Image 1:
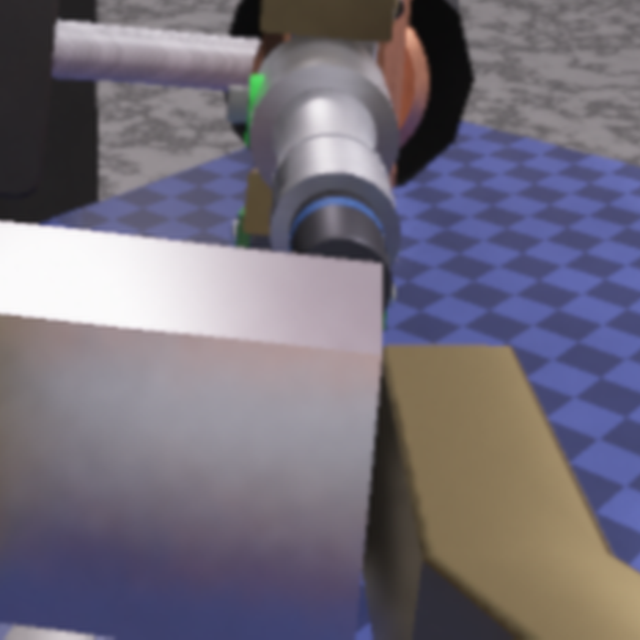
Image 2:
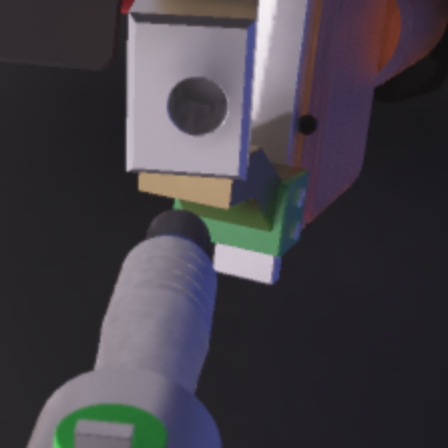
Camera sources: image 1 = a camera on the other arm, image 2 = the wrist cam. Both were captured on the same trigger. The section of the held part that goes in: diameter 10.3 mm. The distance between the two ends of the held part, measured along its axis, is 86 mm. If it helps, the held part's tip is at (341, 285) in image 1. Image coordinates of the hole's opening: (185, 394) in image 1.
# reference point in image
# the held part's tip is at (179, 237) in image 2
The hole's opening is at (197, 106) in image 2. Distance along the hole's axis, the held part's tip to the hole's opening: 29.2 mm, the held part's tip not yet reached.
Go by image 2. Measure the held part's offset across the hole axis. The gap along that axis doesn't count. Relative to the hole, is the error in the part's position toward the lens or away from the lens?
Away from the lens
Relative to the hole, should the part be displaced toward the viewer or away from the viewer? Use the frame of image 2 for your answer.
Toward the viewer
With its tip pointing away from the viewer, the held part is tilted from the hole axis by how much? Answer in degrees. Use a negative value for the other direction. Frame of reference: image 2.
4
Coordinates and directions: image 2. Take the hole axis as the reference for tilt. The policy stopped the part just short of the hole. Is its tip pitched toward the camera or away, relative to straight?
Its tip is pitched away from the camera.
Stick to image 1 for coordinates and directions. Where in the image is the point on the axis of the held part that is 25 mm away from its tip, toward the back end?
(332, 211)
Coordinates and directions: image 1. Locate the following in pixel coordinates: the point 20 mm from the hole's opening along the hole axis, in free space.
(212, 304)
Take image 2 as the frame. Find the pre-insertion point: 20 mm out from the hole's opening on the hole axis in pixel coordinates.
(186, 147)
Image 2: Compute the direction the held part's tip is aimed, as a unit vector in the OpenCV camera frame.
[0.13, -0.37, 0.92]
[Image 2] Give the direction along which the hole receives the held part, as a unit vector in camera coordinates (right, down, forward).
[0.14, -0.43, 0.89]
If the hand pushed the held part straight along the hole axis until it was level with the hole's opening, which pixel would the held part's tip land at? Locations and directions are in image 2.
(196, 166)
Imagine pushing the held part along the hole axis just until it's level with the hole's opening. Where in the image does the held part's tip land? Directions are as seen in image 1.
(332, 414)
